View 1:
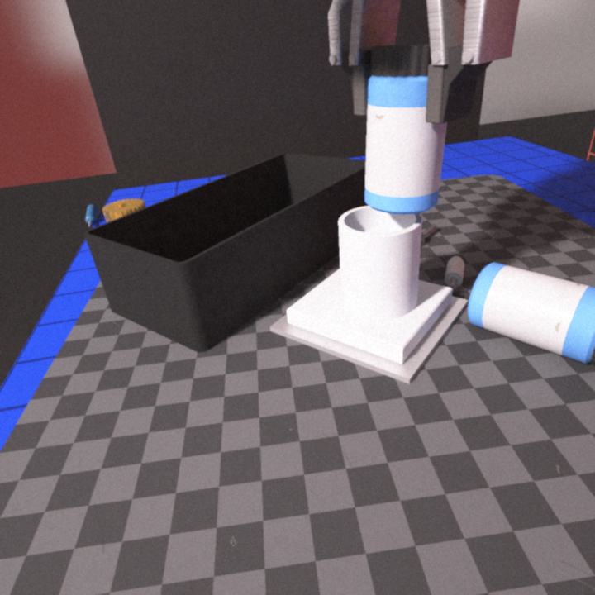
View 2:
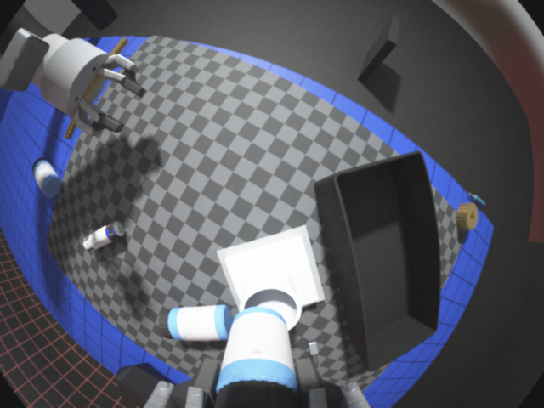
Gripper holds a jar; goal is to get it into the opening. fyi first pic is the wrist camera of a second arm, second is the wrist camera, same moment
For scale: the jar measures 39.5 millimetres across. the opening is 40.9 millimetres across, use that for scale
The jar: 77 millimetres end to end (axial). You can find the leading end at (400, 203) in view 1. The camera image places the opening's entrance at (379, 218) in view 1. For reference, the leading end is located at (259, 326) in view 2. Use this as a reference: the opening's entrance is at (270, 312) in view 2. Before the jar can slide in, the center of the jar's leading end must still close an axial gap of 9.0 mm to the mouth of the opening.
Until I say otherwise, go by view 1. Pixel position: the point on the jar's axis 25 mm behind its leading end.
(403, 157)
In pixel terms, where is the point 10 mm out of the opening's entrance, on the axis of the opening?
(379, 202)
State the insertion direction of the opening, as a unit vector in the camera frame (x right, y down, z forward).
[0.09, 0.85, 0.52]
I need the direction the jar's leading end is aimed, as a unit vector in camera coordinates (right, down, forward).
[0.05, 0.86, 0.50]
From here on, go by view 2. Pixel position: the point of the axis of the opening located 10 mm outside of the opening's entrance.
(271, 319)
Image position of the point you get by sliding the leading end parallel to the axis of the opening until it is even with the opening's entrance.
(259, 320)
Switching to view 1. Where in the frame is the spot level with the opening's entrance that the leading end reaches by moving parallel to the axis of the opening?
(399, 218)
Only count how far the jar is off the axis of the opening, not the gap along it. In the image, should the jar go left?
Yes
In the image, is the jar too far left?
No
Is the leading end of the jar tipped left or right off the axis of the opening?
left
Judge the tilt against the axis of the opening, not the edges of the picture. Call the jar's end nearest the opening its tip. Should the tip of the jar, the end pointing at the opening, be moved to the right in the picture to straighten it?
Yes
